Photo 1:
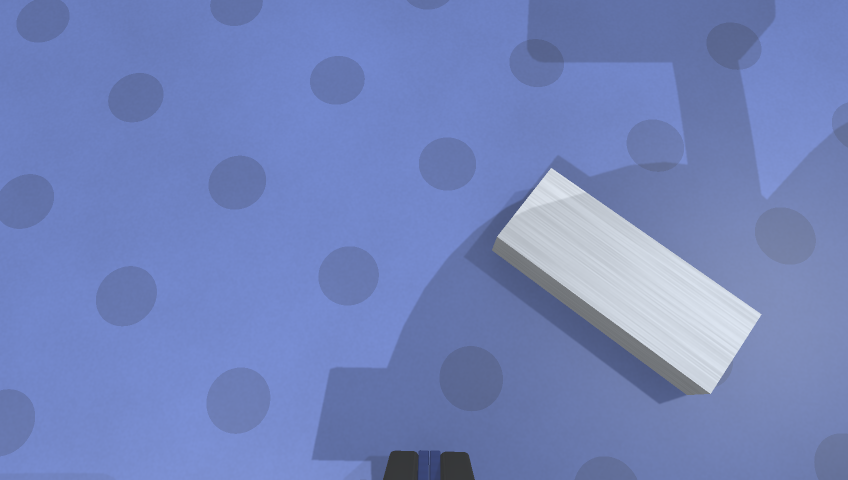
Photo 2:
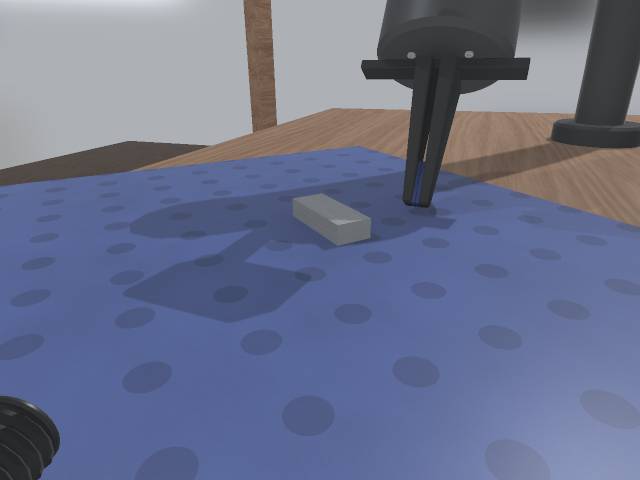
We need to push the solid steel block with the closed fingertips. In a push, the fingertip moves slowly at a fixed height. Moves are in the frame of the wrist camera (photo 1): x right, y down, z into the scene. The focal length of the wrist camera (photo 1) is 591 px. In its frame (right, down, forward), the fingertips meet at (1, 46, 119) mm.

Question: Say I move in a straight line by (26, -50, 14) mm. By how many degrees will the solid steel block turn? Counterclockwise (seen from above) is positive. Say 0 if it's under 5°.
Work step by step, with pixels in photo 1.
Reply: The push goes from (429, 468) to (542, 222).
In photo 1, it goes mostly up.
The center of mass is at (618, 280).
The push's line passes left of the center of mass.
Pushing up, left of the center of mass, turns it clockwise.
Answer: -31
